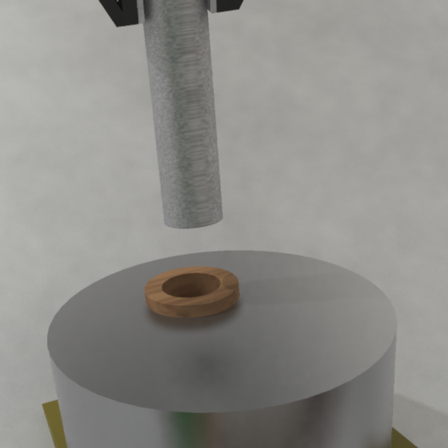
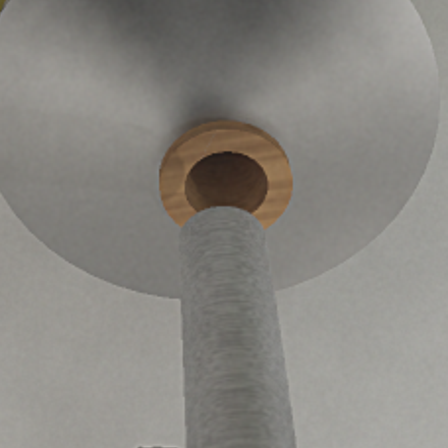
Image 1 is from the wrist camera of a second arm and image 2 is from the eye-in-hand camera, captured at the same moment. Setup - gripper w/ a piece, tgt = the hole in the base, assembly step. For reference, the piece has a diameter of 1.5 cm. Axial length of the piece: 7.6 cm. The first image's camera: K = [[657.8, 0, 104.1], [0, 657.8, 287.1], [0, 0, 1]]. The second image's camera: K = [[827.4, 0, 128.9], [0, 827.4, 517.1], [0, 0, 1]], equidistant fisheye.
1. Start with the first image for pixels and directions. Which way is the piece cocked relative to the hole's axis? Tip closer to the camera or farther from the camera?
Closer

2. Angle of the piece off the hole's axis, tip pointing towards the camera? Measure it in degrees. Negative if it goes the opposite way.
3

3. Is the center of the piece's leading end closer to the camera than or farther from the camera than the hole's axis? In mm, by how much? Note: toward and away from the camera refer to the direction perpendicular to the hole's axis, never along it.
0.3 mm farther
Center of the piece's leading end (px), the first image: (193, 219)
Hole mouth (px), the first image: (191, 284)
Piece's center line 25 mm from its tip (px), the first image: (184, 121)
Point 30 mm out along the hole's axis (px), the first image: (181, 175)
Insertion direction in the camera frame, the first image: [0.14, 0.91, 0.40]
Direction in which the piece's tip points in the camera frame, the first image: [0.13, 0.93, 0.35]
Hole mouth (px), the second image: (226, 187)
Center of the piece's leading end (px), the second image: (222, 241)
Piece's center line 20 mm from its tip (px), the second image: (230, 321)
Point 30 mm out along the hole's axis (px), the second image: (240, 284)
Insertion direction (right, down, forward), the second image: [0.01, -0.81, 0.58]
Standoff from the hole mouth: 18.1 mm
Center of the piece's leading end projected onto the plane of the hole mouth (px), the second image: (215, 186)
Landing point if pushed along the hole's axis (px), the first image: (198, 283)
